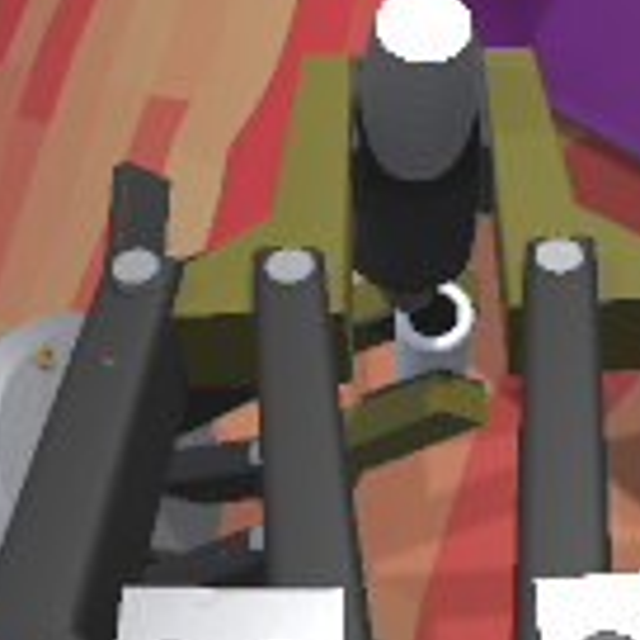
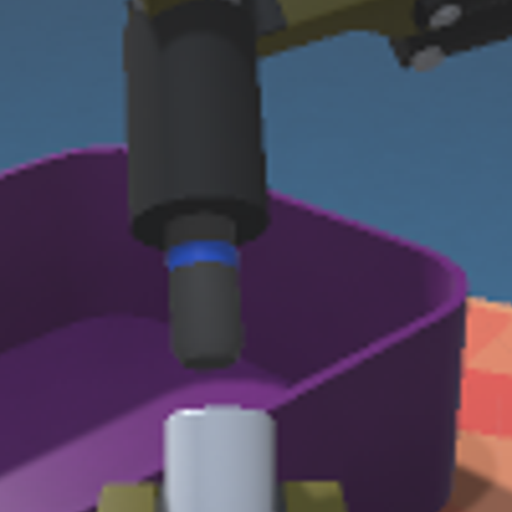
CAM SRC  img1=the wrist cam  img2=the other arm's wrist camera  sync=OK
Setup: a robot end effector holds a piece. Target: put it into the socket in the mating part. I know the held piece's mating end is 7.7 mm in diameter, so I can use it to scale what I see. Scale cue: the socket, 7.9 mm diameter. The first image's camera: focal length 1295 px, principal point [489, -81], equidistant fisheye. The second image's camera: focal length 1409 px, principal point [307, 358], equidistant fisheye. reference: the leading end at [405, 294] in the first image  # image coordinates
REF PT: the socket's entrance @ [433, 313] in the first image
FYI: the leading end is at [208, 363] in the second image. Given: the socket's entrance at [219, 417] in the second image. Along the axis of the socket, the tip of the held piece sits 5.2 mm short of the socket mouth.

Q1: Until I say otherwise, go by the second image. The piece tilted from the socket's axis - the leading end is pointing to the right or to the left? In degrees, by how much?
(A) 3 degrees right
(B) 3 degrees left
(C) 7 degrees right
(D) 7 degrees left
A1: A
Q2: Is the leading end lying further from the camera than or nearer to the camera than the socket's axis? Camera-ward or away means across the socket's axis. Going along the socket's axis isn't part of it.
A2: nearer
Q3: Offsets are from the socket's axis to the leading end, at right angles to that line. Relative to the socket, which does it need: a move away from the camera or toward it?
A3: away
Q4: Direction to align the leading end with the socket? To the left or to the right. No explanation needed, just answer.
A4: right
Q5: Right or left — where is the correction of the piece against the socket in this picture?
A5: Right
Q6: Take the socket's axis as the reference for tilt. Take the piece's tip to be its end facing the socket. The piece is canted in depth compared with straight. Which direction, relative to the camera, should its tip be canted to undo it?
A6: Away from the camera
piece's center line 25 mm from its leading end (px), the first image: [411, 209]
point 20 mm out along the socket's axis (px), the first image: [435, 257]
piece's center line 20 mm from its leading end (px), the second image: [198, 192]
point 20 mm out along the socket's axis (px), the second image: [216, 245]
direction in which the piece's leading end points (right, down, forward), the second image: [0.08, 0.96, -0.26]
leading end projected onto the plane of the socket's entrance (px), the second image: [209, 410]
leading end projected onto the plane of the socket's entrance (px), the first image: [405, 308]
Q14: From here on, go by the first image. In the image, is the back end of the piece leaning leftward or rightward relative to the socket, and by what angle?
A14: Rightward, 2°
